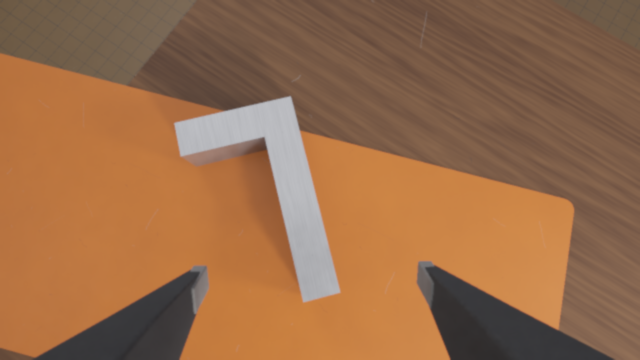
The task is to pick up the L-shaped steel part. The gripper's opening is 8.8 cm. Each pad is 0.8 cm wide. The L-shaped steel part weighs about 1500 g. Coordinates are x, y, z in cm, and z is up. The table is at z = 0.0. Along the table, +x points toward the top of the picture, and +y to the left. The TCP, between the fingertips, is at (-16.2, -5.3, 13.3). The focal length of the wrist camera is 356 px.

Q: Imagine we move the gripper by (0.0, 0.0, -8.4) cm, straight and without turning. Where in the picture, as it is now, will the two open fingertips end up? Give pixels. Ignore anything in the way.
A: (245, 264) and (380, 262)

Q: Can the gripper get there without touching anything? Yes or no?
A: Yes

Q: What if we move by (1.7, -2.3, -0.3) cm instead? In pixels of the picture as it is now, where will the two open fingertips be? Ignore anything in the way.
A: (266, 235) and (465, 232)

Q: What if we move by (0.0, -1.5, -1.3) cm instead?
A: (249, 274) and (440, 270)

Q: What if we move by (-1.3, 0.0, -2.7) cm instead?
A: (223, 299) and (402, 295)

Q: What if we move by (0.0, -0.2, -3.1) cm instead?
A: (229, 271) and (402, 267)
